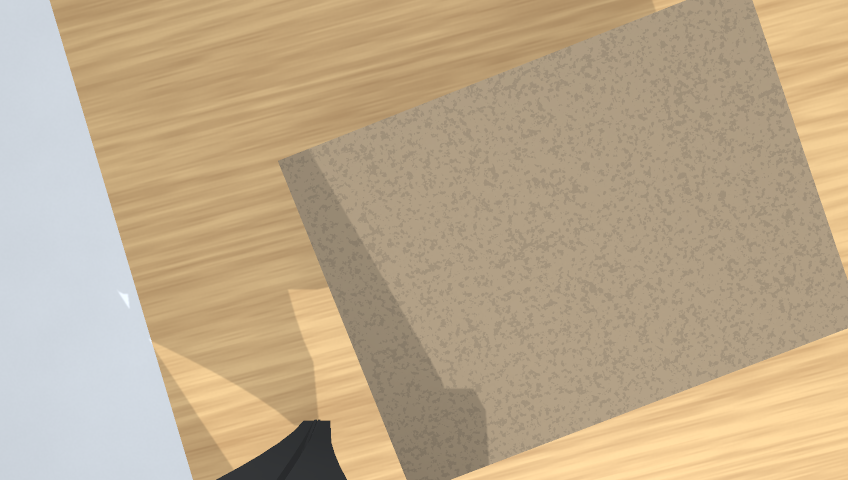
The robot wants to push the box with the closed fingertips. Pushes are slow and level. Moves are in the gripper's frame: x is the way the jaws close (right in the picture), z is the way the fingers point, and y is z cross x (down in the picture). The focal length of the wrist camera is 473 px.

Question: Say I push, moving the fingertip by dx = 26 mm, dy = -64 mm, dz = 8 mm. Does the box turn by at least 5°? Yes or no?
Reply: Yes

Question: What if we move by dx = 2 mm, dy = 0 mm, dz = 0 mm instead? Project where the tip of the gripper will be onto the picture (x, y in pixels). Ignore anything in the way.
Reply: (325, 446)
